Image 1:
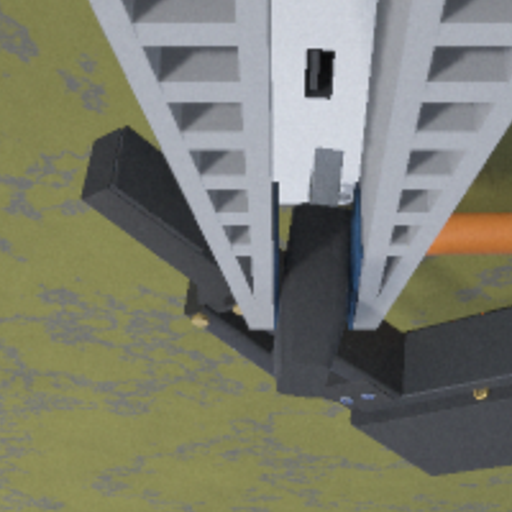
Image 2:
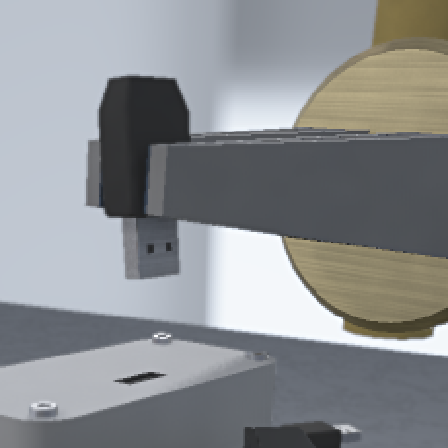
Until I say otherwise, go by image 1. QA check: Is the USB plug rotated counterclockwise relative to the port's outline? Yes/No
No
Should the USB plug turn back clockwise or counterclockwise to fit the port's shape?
counterclockwise
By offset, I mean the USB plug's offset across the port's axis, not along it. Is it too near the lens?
Yes
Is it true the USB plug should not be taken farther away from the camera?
No
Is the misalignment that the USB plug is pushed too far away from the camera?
No
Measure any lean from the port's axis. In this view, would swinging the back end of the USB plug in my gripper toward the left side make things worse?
Yes
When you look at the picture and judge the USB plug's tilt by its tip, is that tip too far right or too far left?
The tip is too far right.
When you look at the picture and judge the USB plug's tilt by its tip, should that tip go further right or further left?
The tip should go further left.
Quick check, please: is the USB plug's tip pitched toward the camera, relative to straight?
Yes
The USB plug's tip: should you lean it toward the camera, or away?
away
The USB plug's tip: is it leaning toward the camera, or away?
toward
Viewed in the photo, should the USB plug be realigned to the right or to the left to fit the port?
Left
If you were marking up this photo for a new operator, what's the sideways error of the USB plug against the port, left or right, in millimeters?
Right, 1.6 mm
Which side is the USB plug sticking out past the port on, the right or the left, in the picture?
right
